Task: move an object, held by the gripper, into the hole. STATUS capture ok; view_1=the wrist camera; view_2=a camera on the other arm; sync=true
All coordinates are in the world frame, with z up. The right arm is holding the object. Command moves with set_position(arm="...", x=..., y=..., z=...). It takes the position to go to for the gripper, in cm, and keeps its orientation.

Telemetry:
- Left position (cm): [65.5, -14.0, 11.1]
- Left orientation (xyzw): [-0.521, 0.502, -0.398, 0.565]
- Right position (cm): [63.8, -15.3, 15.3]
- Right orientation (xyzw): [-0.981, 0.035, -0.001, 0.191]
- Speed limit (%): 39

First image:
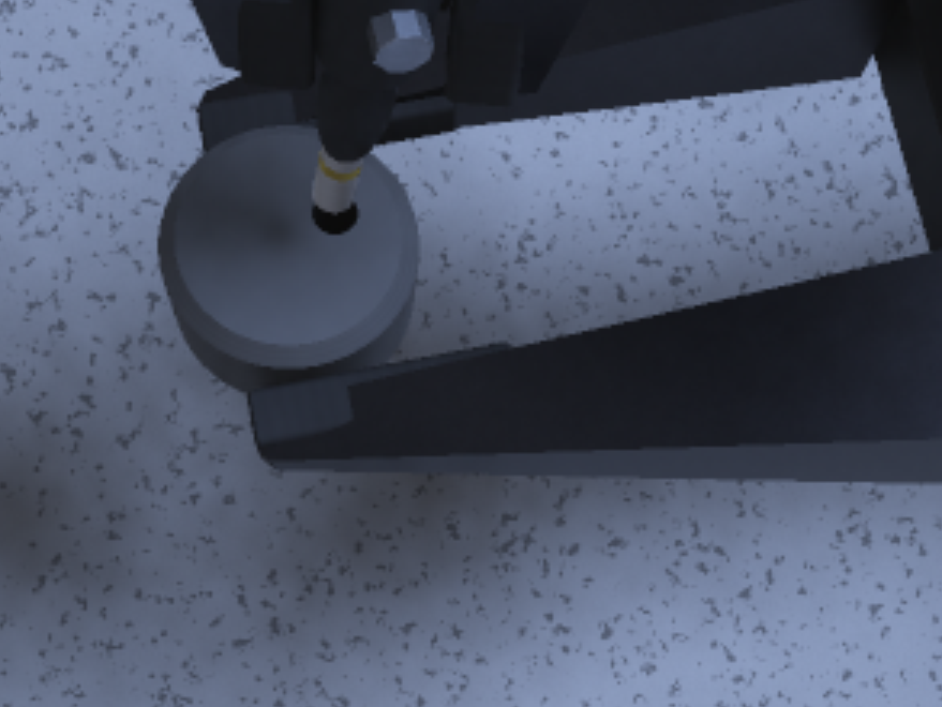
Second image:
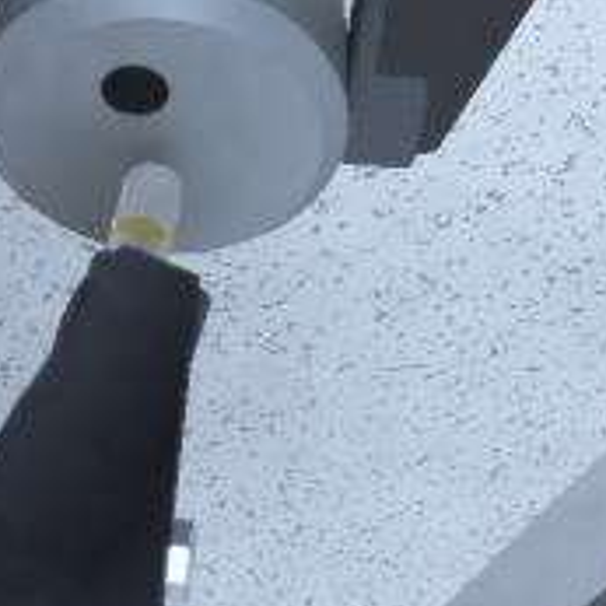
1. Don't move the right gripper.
set_position(arm="right", x=63.8, y=-15.3, z=15.3)
